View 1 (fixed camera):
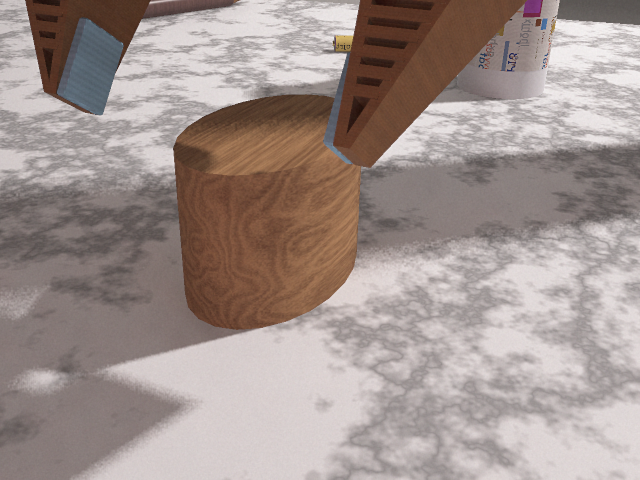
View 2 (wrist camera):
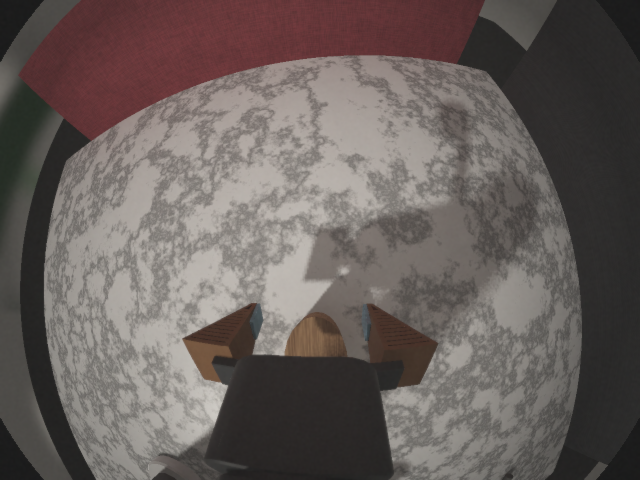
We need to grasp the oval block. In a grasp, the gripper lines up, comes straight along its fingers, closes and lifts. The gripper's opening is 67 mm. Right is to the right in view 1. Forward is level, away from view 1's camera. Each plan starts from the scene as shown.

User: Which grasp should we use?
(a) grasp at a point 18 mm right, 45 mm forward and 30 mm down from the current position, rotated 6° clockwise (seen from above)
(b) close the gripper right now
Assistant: (a)

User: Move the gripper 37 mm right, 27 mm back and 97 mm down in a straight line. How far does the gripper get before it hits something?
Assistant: About 31 mm

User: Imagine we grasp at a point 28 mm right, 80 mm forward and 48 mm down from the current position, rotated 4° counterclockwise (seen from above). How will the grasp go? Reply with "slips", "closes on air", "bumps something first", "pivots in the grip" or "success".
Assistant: closes on air

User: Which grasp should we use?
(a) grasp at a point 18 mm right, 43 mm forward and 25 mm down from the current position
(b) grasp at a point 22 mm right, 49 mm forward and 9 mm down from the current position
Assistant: (a)

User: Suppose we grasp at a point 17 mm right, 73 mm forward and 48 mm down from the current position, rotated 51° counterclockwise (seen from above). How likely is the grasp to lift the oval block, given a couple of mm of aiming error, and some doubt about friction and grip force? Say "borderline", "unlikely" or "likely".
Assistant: unlikely

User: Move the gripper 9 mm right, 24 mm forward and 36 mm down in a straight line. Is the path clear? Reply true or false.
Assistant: true

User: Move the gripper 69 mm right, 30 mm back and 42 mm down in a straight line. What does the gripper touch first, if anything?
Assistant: The oval block

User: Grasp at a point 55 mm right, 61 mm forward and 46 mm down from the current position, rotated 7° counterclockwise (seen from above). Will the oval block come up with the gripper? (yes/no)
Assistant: no

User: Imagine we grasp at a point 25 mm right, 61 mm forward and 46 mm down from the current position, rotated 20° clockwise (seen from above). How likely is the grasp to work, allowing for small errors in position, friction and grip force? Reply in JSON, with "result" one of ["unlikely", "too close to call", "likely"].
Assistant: {"result": "too close to call"}

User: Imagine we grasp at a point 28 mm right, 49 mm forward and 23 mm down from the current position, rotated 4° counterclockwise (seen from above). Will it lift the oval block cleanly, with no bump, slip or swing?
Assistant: Yes.

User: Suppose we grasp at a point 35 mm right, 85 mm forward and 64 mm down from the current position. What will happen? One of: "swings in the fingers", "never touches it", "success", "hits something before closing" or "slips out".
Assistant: hits something before closing
